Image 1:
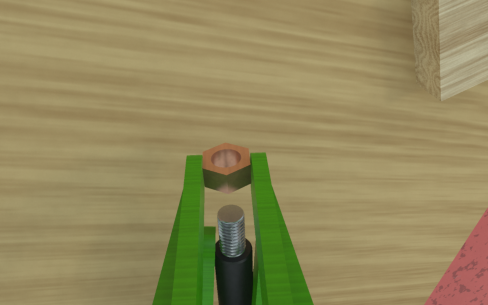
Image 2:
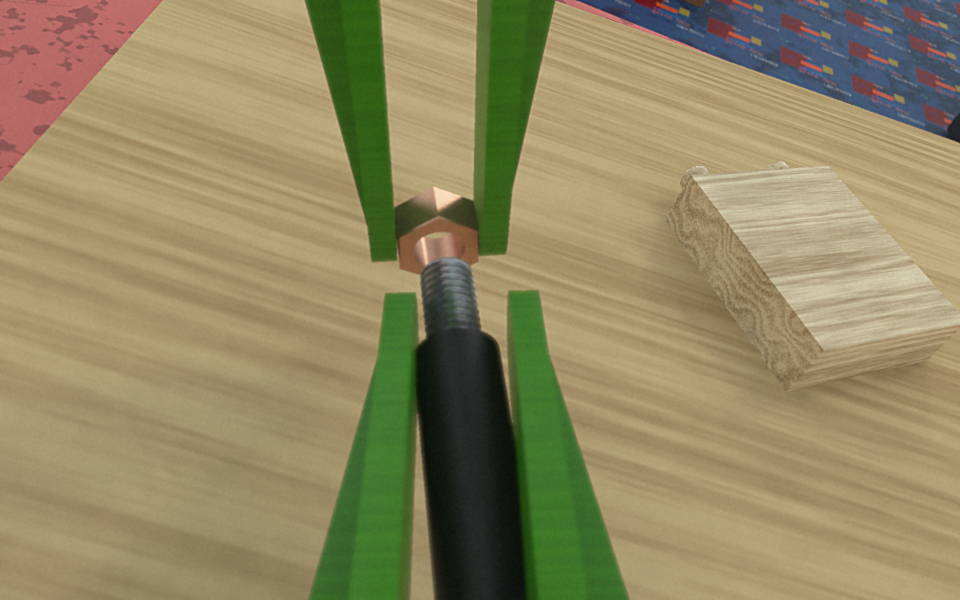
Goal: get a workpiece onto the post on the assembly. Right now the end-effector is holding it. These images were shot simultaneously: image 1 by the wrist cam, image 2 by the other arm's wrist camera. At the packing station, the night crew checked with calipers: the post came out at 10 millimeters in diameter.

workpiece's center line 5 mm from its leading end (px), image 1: (226, 166)
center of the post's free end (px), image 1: (230, 213)
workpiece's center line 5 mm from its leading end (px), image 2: (436, 232)
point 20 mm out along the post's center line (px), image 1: (227, 169)
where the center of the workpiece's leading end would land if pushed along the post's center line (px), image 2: (444, 295)
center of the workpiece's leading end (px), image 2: (439, 250)
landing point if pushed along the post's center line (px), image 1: (229, 202)
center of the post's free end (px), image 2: (446, 274)
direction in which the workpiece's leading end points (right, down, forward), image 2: [0.15, 0.76, -0.64]
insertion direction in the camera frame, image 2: [0.12, 0.76, -0.64]
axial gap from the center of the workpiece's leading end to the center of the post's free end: 12 mm
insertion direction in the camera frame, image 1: [0.03, 0.80, 0.59]
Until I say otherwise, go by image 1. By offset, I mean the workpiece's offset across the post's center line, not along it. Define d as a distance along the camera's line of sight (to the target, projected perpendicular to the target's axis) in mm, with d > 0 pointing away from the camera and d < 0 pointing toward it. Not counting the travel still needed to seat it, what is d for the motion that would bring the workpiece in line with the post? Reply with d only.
-6
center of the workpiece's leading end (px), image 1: (227, 177)
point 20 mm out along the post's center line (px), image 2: (436, 199)
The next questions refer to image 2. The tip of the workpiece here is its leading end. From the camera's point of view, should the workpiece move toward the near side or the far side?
Toward the near side.
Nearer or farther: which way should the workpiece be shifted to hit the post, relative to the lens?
Nearer
